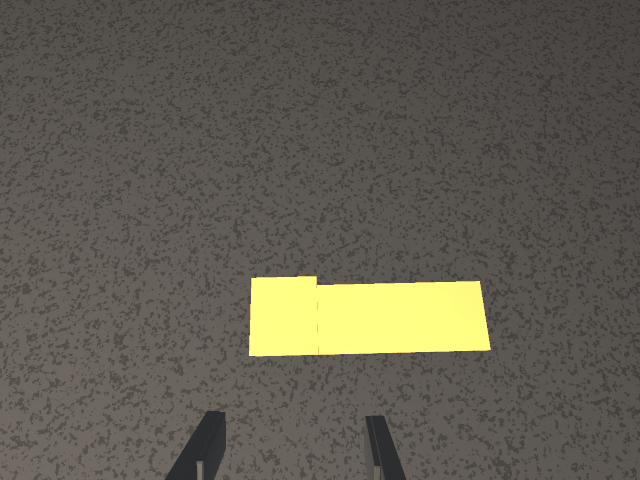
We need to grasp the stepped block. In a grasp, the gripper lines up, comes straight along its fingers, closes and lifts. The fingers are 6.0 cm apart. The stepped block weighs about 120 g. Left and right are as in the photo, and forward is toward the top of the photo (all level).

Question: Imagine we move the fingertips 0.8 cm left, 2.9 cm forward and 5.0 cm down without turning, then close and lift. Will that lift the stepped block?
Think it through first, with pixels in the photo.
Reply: Open fingertips: (236, 358) and (338, 361)
Their height above the table: 1.9 cm
Way in: clear.
The fingers overlap it by 1.5 cm from their tips.
Width at the pads: 3.6 cm
Once gripped, the pads press on it head-on.
Weight: about 120 g
Center of mass: (346, 318)
The pads can hold that.
Answer: Yes.

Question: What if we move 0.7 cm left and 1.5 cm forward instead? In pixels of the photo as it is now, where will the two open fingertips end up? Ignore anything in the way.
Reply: (211, 393) and (346, 397)

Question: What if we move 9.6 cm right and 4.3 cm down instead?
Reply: (420, 415) and (530, 418)

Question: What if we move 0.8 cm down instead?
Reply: (230, 426) and (362, 430)

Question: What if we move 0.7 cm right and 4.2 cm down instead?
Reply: (258, 415) and (368, 418)

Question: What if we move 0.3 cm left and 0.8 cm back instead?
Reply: (217, 450) and (357, 454)

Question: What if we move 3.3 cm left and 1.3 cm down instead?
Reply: (163, 424) and (291, 428)

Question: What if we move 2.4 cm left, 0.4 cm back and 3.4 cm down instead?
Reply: (195, 425) and (310, 428)

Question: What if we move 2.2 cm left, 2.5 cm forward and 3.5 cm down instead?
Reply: (205, 368) and (315, 370)
